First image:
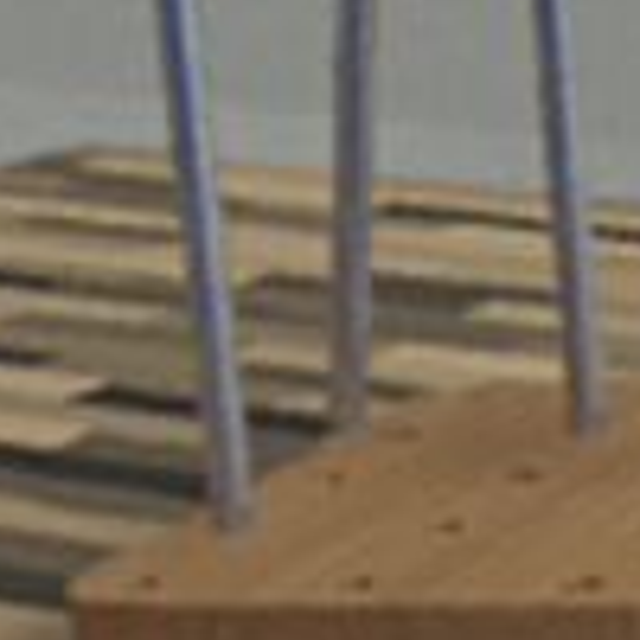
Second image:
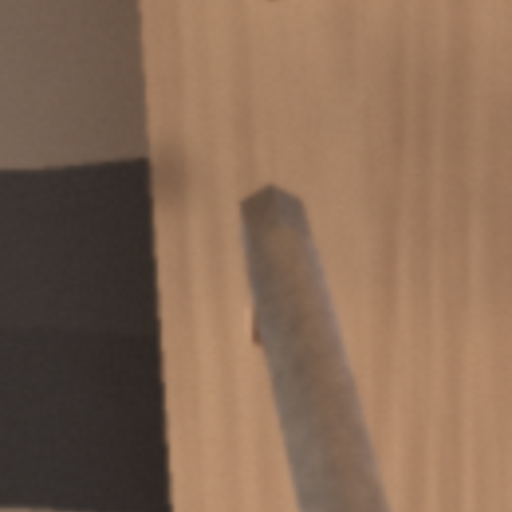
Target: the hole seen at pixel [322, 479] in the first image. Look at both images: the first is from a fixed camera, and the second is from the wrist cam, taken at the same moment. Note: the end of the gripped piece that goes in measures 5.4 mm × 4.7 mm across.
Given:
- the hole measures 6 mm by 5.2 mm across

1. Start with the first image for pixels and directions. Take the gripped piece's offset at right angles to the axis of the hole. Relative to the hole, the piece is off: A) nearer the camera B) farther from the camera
B
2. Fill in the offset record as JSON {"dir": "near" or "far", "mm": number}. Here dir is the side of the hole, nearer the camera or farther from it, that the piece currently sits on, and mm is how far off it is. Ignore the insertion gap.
{"dir": "far", "mm": 9}
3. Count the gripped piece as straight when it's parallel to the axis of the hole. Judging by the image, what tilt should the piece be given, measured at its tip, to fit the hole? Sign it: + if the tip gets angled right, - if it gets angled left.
7°
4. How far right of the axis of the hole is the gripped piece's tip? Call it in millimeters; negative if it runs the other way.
4
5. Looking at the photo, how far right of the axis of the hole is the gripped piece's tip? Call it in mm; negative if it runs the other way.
4
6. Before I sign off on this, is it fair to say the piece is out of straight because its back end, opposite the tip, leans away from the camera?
No
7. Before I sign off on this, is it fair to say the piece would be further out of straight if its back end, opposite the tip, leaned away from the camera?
No
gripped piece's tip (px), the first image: [347, 426]
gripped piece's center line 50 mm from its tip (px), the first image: [355, 53]
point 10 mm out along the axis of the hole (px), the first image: [315, 405]
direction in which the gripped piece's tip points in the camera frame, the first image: [0.00, 0.96, 0.28]
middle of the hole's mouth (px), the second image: [283, 324]
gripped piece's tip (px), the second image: [271, 217]
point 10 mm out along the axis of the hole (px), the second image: [276, 372]
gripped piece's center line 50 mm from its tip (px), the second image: [338, 485]
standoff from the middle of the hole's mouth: 5 mm
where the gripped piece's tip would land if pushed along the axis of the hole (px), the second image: [274, 196]
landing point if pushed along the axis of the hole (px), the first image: [351, 462]
